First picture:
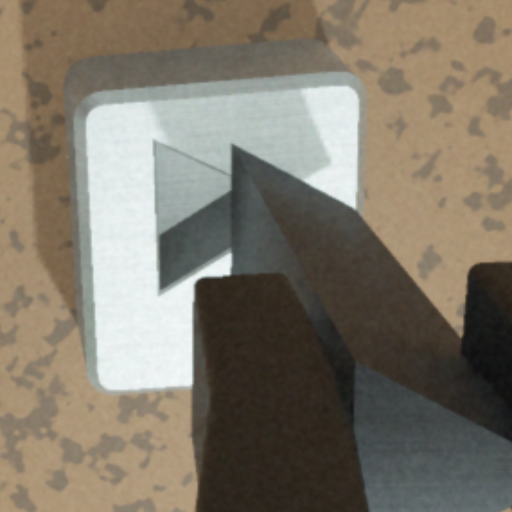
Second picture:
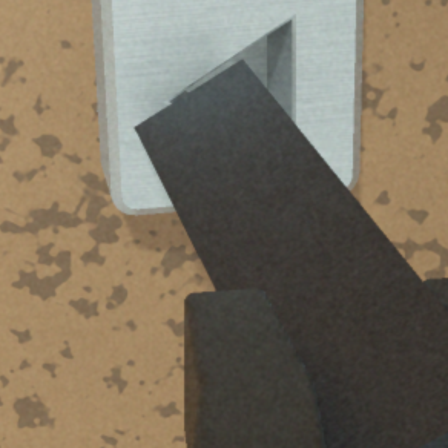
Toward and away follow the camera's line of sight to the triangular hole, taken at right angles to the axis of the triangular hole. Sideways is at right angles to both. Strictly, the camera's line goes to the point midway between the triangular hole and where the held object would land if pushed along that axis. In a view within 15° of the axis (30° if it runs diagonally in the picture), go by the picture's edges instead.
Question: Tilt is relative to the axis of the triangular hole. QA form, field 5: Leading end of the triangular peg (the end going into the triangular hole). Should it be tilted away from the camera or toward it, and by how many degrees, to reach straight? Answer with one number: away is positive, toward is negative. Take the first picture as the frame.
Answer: -8°
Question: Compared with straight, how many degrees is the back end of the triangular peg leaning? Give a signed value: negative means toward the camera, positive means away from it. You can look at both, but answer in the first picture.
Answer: -8°
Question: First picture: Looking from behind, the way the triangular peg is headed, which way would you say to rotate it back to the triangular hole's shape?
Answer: Counterclockwise.
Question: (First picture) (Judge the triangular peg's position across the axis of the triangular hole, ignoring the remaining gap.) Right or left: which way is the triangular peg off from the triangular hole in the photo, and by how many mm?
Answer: Right, 8.7 mm
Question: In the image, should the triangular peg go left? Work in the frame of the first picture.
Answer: Yes
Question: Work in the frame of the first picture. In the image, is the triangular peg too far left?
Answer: No
